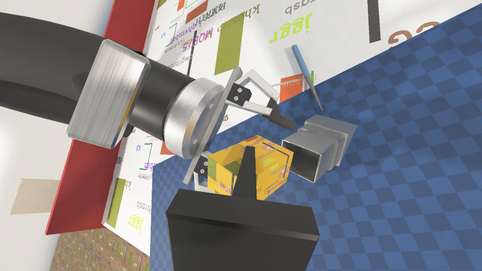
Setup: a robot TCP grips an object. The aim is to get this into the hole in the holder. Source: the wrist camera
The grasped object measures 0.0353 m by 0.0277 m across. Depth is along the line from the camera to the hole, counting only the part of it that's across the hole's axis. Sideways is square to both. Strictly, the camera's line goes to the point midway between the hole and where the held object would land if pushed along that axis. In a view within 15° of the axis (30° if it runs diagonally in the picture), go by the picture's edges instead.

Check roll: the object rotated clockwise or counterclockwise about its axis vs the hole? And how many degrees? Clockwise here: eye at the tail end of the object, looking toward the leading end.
3° clockwise
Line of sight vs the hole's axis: 40°
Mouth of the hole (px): [297, 160]
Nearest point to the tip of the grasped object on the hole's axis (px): [280, 173]
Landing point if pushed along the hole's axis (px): [290, 145]
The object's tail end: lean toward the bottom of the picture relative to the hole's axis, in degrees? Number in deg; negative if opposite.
-1
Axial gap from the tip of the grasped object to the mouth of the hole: 28 mm
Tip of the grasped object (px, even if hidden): [272, 157]
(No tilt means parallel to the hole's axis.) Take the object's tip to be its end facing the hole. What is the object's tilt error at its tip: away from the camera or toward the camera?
The tip is off by 3° away from the camera.
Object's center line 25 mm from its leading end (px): [252, 168]
